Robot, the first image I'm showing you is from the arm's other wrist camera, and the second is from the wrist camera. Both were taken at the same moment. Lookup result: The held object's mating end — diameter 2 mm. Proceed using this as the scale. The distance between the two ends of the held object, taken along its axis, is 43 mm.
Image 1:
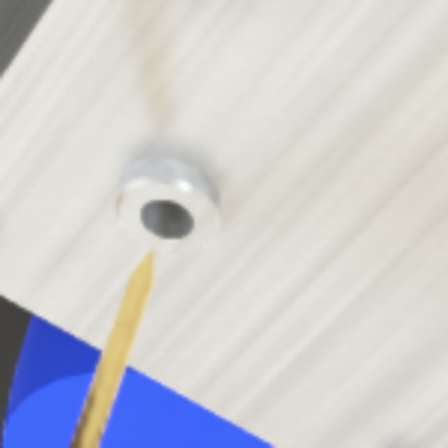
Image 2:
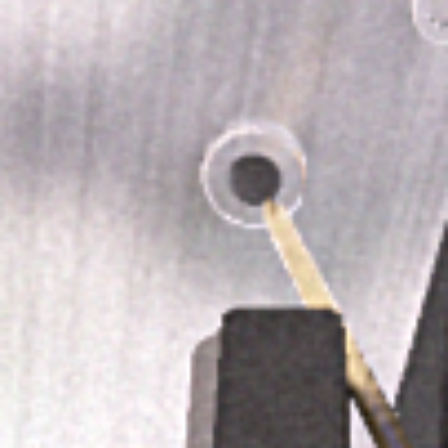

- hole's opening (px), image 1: [166, 219]
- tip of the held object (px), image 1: [151, 251]
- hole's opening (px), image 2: [254, 180]
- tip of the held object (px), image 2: [267, 201]
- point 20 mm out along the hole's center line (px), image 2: [253, 288]
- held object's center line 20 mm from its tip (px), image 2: [323, 309]
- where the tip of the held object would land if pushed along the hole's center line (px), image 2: [267, 183]
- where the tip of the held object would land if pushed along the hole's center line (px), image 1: [155, 213]
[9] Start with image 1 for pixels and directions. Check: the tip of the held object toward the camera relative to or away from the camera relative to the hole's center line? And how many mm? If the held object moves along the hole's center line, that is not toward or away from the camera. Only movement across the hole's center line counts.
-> toward, 0.5 mm
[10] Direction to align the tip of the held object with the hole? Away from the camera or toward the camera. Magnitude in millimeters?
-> away, 0.5 mm
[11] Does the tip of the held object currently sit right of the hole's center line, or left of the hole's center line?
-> left
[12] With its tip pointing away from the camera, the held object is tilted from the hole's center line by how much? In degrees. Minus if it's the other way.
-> +1
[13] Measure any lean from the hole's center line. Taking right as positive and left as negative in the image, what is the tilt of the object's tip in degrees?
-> 11°
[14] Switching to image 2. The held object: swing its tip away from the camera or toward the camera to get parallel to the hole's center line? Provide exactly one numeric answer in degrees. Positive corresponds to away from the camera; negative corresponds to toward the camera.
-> -1
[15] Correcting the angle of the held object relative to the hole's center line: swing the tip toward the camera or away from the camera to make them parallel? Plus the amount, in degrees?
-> toward, 1°
